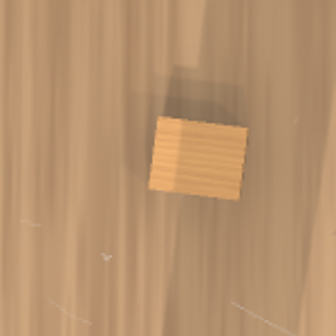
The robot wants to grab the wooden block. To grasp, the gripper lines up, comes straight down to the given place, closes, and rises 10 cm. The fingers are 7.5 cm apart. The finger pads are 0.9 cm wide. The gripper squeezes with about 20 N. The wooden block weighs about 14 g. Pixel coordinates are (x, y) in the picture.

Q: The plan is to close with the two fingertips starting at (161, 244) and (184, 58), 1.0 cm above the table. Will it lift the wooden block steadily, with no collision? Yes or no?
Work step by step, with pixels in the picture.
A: Way in: clear.
The fingers overlap it by 1.2 cm from their tips.
Width at the pads: 2.8 cm
Once gripped, the pads press on it head-on.
Weight: about 14 g
Center of mass: (199, 159), 1.1 cm horizontally from the middle of where it's gripped
The pads can hold that.
Answer: Yes
